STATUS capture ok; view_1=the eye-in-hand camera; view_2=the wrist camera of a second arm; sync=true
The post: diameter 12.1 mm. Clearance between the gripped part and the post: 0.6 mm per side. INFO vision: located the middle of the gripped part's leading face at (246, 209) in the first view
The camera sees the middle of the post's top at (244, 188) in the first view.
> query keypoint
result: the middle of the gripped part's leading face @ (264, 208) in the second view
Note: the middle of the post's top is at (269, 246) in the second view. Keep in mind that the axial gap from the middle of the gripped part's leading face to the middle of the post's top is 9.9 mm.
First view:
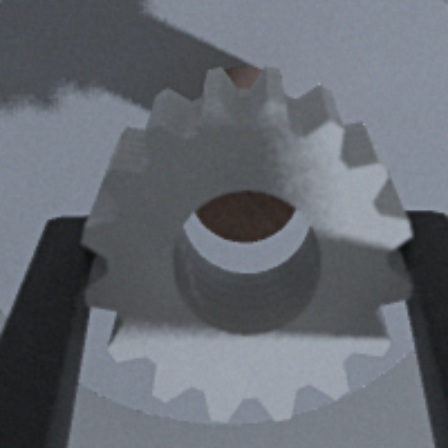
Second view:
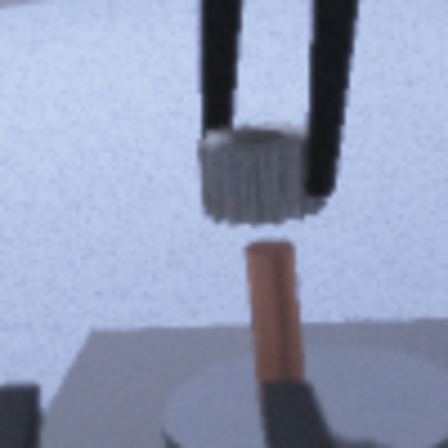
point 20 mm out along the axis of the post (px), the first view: (245, 242)
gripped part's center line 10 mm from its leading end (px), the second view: (260, 168)
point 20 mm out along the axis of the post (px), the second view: (262, 167)
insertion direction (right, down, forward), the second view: [0.11, 0.97, 0.23]
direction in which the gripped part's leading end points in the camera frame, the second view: [0.10, 0.97, 0.23]
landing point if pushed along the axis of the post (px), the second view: (267, 247)
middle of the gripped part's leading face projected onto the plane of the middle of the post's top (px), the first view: (246, 185)
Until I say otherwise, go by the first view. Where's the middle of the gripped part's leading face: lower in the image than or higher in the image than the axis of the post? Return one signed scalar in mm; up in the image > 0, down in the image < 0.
+0.4
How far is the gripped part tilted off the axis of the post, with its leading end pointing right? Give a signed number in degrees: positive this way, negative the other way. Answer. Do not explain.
0
